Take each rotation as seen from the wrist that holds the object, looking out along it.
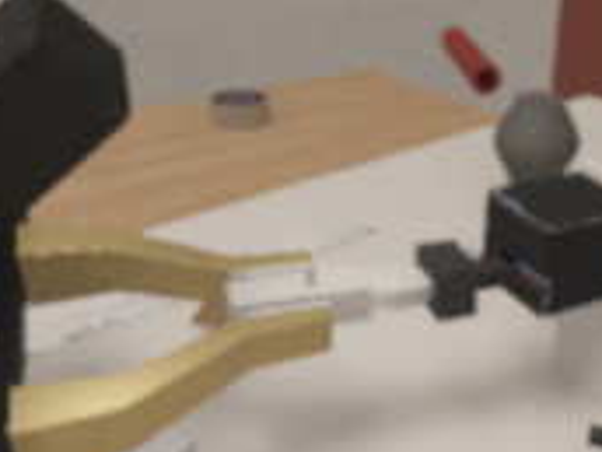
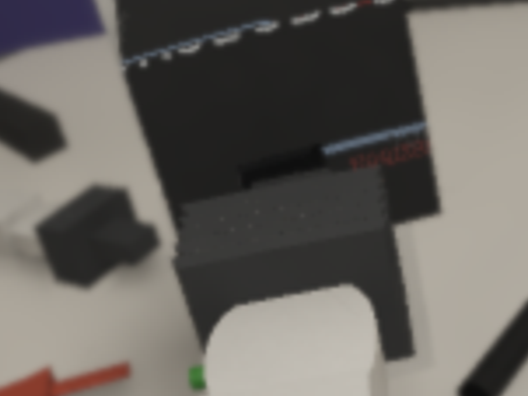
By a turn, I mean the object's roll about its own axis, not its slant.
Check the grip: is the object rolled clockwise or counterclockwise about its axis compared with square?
counterclockwise
